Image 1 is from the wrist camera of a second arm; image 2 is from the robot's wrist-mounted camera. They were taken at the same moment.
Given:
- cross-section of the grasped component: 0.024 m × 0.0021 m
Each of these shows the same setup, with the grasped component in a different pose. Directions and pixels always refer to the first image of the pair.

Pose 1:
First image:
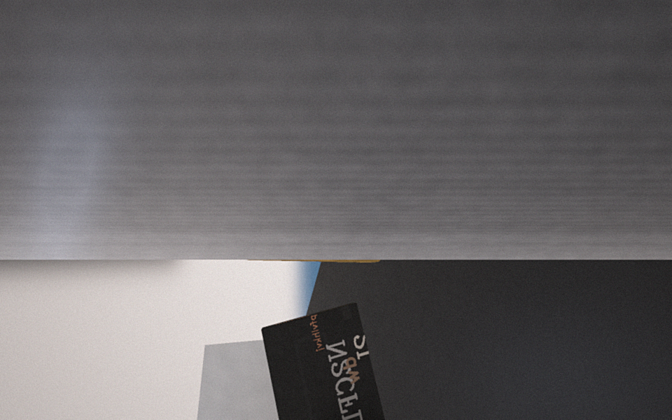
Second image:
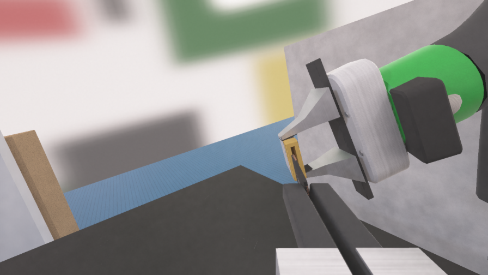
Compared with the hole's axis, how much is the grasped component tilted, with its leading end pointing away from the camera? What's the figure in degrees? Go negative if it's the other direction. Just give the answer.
-1

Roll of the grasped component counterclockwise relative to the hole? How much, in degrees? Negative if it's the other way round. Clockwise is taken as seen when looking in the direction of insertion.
0

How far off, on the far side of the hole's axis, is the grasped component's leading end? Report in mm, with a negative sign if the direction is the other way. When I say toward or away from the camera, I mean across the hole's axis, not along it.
3.2

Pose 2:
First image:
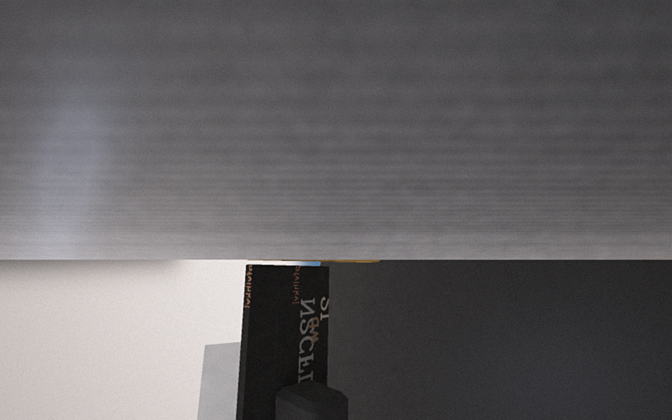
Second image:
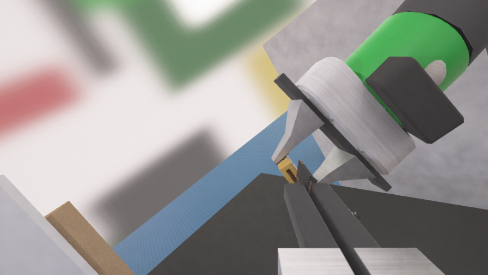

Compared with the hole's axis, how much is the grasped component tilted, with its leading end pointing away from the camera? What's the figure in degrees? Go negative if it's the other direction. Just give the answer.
0

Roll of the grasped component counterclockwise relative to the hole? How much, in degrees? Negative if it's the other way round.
-42

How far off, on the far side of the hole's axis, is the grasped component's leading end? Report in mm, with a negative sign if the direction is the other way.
-3.9

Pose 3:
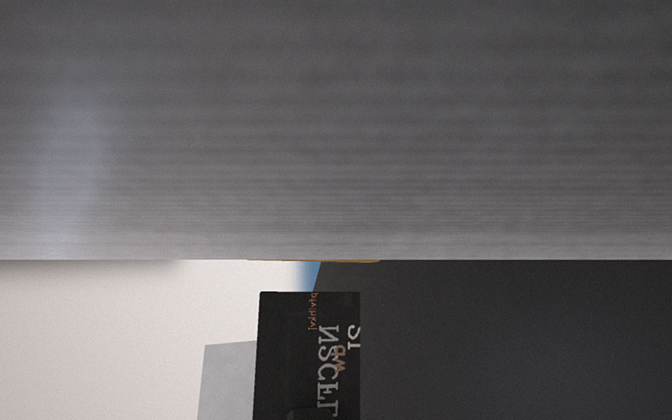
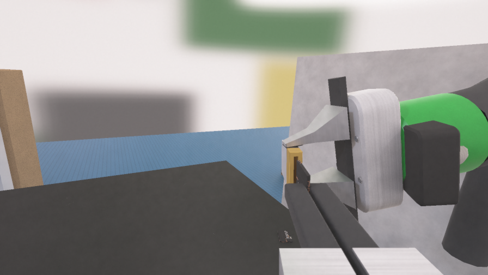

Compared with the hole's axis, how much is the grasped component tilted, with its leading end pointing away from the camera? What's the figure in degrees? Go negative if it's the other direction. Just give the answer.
0

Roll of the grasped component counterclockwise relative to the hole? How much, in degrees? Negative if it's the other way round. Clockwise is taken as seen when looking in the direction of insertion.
0

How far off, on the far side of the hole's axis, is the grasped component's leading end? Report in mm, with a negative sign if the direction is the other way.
0.0

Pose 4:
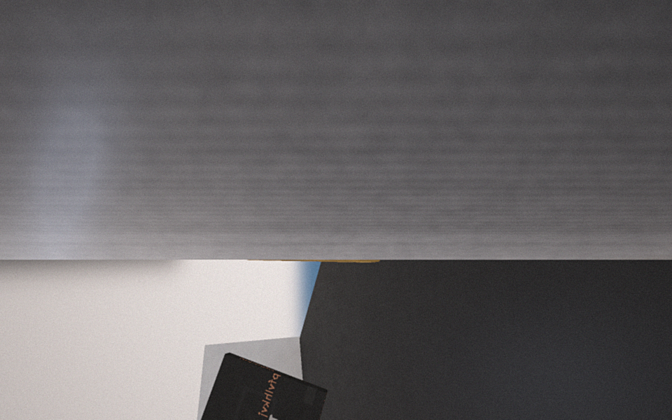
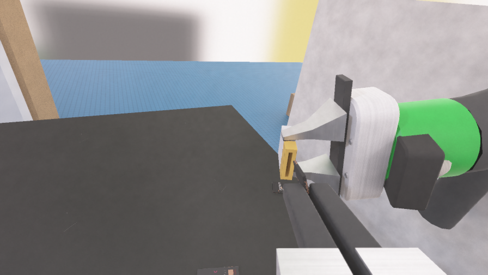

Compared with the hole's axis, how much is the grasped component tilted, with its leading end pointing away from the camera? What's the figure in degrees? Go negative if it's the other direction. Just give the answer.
3

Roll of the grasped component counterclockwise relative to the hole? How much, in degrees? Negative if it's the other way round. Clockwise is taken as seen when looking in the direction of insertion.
18

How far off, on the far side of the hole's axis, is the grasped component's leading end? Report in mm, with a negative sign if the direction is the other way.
-3.7
